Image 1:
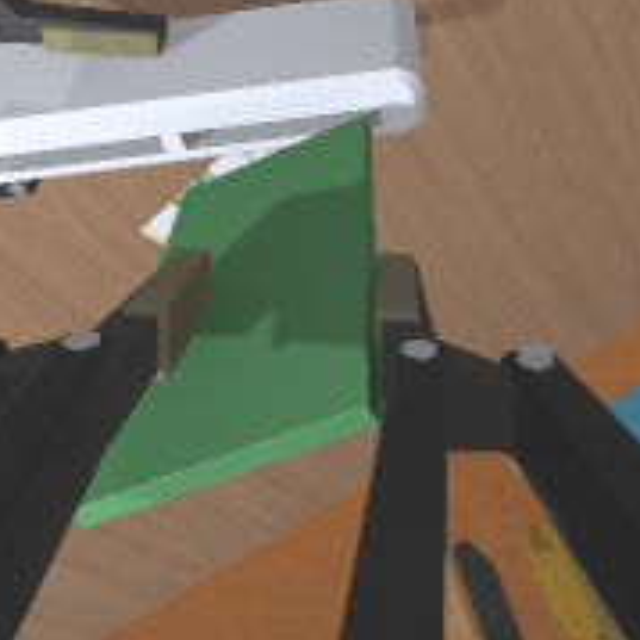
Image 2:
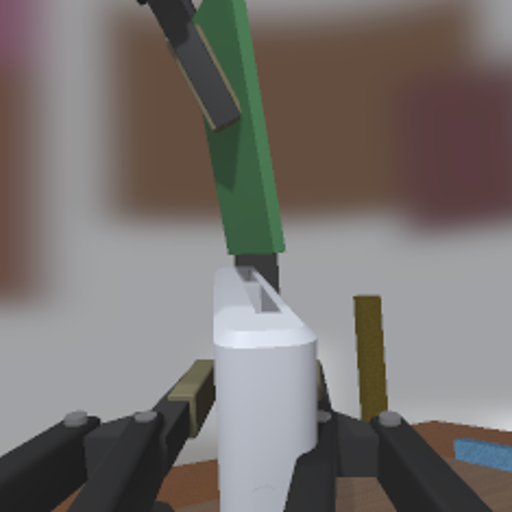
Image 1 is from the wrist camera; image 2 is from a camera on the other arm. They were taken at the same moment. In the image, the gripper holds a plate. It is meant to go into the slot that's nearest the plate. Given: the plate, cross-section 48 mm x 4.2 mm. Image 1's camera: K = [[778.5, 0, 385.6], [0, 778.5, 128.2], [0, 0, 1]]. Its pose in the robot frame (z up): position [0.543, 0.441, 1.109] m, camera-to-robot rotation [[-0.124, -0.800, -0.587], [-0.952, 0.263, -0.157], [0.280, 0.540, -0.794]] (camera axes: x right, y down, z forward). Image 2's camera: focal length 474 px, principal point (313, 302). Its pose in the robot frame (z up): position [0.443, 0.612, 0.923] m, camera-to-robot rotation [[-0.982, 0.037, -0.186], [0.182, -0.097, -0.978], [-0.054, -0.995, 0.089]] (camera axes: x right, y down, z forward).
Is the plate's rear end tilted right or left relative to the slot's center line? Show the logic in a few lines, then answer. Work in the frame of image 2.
Leading end at (253, 253)
50 mm back along its center line: (229, 112)
If it were straight, that would be at (250, 110)
The difference has a component of 20.9 px left
At about 2.88 px/mm, that's 20.9 / 2.88 = 7.3 mm
Its rear end leans asin(7.3 / 50) = 8° that way, so its leading end points right
Answer: Left
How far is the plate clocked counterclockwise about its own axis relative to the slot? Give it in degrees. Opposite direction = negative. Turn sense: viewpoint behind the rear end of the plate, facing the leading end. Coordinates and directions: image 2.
17
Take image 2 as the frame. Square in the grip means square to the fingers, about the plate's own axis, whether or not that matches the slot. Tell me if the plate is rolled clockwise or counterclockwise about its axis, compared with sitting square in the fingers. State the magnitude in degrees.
Counterclockwise, 26°
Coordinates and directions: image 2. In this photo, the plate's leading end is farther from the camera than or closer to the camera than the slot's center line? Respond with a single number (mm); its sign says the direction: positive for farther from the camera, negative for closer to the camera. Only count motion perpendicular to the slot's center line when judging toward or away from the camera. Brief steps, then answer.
Image 2: leading end at (253, 253), slot at (245, 274)
Image 1: leading end at (276, 159), slot at (281, 129)
Let g be the gap along the axis, d the offset away from image 2's camera, and s the offset to the right in image 2
s ≈ 3.2 mm
In image 2 it looks 7.6 mm out along the axis: 0.99 g + 0.1 d = 7.6
In image 1 it looks 0.0 mm across the axis (right is positive): 0.97 d + 0.26 s = 0.0
Solving: g = 7.8 mm, d = -0.9 mm
Answer: -0.9
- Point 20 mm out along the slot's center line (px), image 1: (273, 182)
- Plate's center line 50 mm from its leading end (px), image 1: (251, 296)
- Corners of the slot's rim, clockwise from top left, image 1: (179, 133), (379, 107), (382, 125), (185, 150)
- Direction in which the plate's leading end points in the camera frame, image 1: [-0.03, -0.46, 0.88]
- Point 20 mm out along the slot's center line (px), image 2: (244, 219)
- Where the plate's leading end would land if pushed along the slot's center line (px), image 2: (254, 274)
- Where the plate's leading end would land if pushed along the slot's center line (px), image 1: (279, 140)
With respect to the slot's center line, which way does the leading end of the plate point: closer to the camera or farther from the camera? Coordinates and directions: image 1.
Farther
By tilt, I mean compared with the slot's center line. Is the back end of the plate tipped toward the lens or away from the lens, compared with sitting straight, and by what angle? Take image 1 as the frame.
Toward the lens, 8°
